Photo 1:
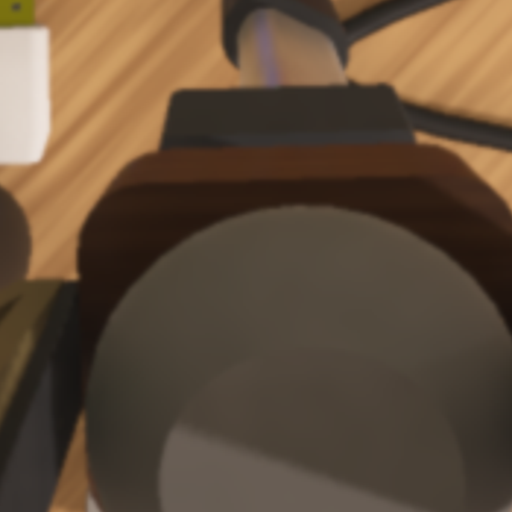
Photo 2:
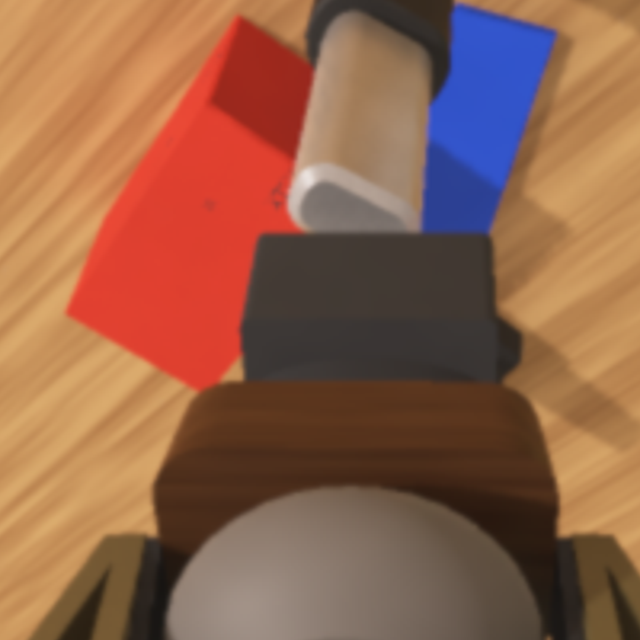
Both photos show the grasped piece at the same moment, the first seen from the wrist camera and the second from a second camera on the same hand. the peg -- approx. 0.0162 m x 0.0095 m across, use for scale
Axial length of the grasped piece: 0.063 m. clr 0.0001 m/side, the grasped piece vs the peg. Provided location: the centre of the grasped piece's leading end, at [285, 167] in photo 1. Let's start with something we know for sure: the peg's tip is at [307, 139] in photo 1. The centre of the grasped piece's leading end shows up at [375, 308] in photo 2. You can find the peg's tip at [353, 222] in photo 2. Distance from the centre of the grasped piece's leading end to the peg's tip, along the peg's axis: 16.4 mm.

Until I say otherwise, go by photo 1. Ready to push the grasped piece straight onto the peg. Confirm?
No. Roll the grasped piece 29° clockwise, as seen from its tail end. Shift the grasped piece 3.2 mm right and 2.5 mm away from the camera. Then slide it straight on.
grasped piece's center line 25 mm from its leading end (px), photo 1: [292, 254]
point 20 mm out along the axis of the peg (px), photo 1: [319, 194]
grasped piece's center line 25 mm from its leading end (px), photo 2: [367, 440]
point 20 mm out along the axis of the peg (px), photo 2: [340, 309]
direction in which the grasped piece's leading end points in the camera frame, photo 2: [0.03, -0.69, 0.72]
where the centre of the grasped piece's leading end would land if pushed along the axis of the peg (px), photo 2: [383, 237]
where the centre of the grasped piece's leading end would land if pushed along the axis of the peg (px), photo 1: [278, 125]
